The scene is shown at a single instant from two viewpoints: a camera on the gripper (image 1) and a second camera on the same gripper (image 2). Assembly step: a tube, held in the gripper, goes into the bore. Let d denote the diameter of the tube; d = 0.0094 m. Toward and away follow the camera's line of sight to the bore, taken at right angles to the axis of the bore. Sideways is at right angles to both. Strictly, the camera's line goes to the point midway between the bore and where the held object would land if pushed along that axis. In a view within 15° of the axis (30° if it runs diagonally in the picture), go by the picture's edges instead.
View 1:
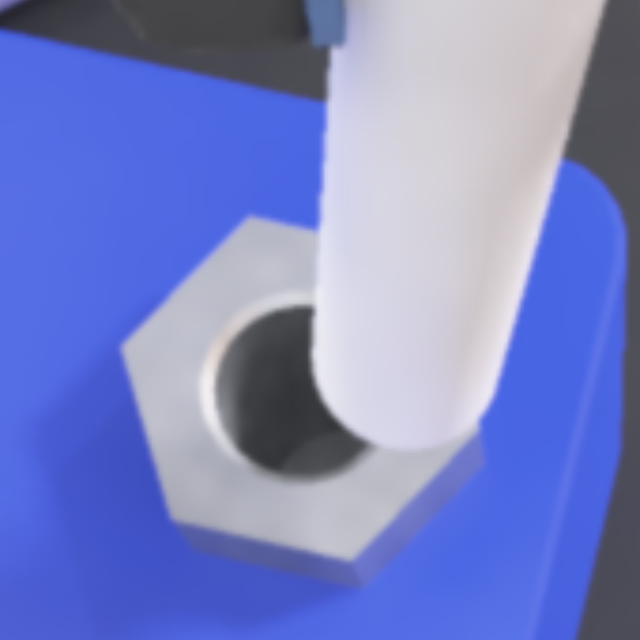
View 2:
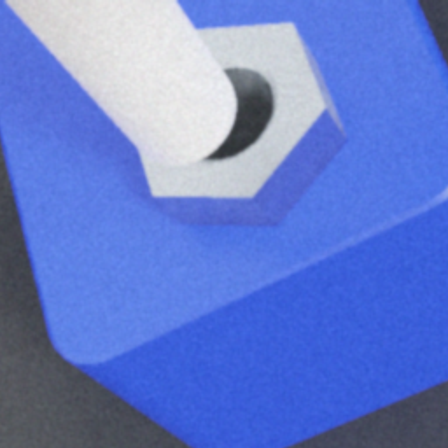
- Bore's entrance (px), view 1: (300, 387)
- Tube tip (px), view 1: (406, 360)
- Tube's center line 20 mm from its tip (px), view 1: (435, 189)
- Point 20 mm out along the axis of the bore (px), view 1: (245, 249)
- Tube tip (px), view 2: (182, 113)
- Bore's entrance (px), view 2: (222, 110)
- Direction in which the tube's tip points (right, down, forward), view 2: [0.42, 0.20, 0.89]
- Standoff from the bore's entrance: 12 mm
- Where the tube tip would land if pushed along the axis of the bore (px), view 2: (234, 175)
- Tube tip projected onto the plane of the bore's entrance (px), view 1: (423, 432)
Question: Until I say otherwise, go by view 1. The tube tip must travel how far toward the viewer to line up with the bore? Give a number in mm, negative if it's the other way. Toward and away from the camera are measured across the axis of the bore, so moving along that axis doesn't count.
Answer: -5
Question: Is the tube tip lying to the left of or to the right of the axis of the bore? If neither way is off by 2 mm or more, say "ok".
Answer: Right
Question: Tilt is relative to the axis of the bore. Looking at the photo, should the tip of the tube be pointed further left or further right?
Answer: It should be pointed further right.
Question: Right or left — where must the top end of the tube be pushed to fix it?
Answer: It must be pushed to the left.
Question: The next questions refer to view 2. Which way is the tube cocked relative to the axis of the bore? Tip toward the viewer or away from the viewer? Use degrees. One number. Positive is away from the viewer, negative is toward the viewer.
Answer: 8
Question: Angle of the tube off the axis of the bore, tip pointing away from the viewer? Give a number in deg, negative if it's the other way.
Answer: 8
